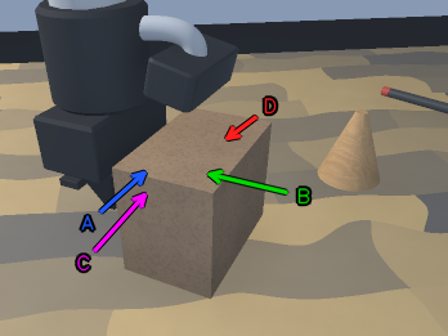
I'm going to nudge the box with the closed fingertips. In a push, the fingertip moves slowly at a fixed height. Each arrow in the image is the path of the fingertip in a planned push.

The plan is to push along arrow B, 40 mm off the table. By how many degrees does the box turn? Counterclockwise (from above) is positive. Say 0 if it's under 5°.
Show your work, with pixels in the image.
The push goes from (285, 192) to (210, 174).
In the image, it goes mostly left.
The center of mass is at (198, 194).
The push's line passes above the center of mass.
Pushing left, above the center of mass, turns it counterclockwise.
Answer: 21
